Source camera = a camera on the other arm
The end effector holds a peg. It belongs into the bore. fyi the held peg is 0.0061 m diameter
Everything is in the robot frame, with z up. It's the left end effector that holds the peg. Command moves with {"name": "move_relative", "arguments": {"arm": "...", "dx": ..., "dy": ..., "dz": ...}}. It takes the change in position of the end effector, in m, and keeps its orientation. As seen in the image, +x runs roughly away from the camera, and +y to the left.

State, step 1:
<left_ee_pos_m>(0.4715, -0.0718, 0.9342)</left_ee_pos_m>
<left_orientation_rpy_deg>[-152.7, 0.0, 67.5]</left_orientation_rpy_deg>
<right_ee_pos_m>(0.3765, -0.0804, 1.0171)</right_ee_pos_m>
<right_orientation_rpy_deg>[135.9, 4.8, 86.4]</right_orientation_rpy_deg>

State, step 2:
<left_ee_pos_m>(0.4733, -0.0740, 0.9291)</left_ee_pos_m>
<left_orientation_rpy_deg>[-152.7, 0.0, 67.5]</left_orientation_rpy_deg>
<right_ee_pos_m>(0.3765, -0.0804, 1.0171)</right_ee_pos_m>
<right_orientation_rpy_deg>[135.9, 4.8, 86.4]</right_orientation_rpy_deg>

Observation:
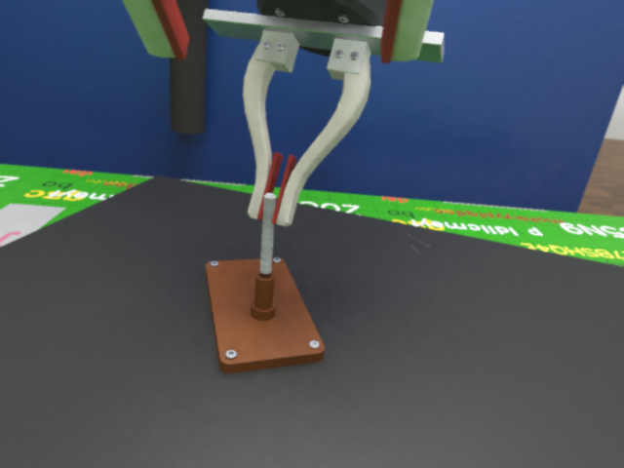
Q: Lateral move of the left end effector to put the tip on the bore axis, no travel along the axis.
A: {"name": "move_relative", "arguments": {"arm": "left", "dx": 0.0000, "dy": 0.0001, "dz": 0.0000}}
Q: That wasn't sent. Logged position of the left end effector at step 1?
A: (0.4715, -0.0718, 0.9342)
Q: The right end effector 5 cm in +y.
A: {"name": "move_relative", "arguments": {"arm": "right", "dx": 0.0000, "dy": 0.0500, "dz": 0.0000}}
